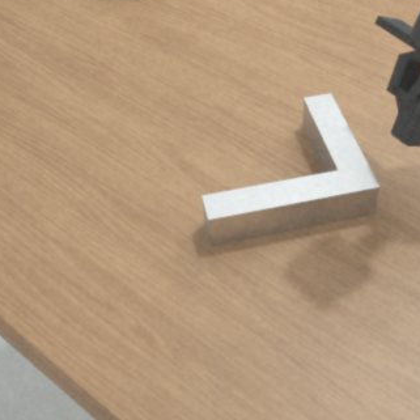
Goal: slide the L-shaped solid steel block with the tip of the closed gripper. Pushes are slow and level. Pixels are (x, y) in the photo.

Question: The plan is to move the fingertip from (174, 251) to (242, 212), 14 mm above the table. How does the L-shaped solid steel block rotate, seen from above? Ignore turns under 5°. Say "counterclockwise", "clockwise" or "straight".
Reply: straight
